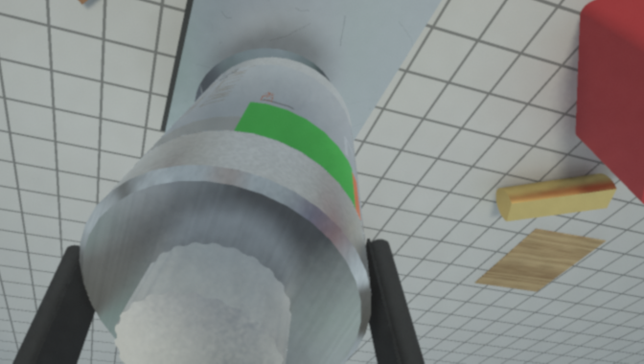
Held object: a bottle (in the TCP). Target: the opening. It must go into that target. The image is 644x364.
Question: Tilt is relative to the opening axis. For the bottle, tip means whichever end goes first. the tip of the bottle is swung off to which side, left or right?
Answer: right
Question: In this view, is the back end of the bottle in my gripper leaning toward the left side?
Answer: Yes
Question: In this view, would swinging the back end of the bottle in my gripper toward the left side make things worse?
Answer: Yes
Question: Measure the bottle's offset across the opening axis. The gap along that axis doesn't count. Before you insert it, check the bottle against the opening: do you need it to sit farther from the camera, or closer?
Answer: Farther
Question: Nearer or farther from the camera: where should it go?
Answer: farther
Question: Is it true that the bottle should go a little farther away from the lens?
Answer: Yes
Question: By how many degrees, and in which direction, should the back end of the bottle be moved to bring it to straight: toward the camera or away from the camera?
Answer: 16°, away from the camera
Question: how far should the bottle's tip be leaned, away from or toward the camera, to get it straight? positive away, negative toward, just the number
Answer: -16°
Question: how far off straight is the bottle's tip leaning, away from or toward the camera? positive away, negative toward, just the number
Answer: +16°
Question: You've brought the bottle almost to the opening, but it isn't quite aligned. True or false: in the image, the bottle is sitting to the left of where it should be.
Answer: False
